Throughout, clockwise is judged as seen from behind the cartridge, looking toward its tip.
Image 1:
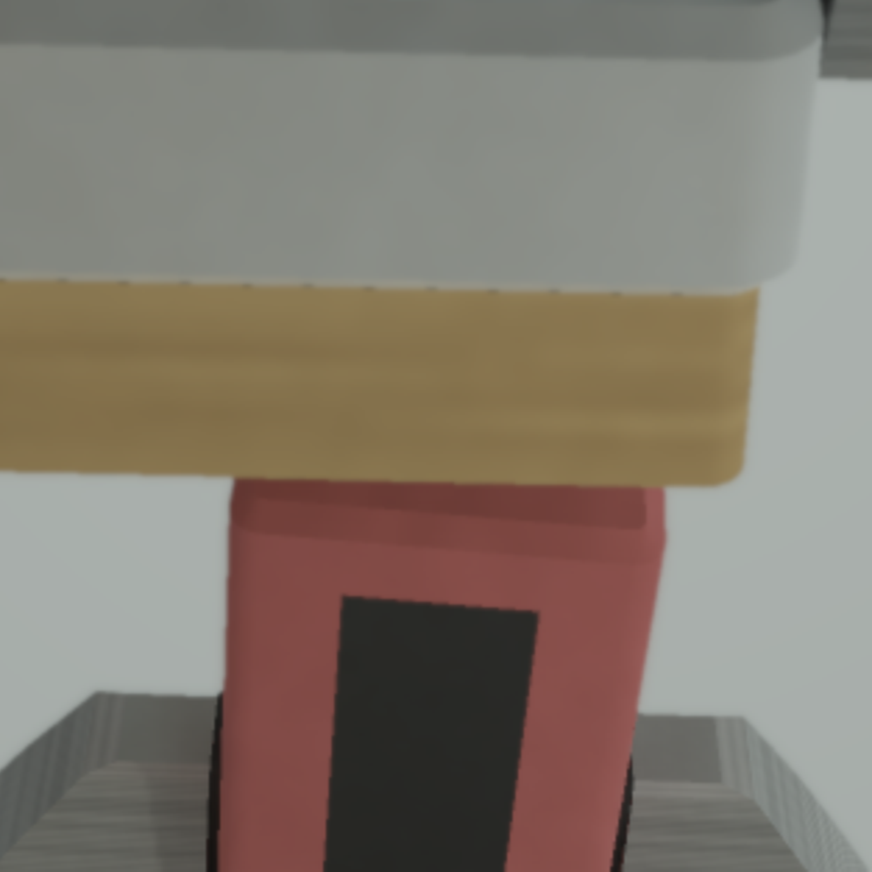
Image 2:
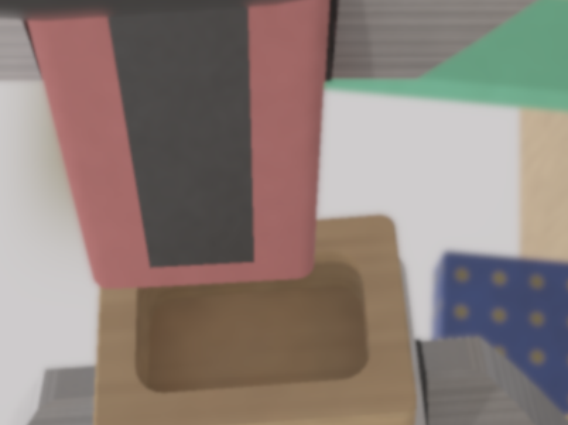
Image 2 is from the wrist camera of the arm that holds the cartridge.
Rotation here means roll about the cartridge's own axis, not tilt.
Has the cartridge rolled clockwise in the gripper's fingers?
No
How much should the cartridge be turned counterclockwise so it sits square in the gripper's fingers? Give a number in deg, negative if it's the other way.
-3.0
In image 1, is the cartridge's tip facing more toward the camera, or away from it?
Toward
